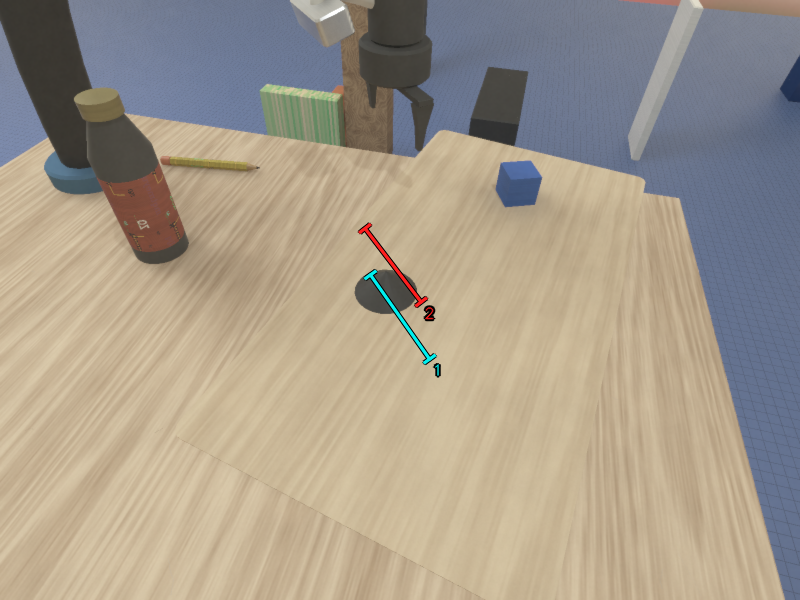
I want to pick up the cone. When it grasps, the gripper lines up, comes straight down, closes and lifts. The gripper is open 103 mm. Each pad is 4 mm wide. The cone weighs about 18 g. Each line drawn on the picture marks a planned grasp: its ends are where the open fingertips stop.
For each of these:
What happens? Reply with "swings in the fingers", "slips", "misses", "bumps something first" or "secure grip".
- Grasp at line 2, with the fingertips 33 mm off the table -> misses
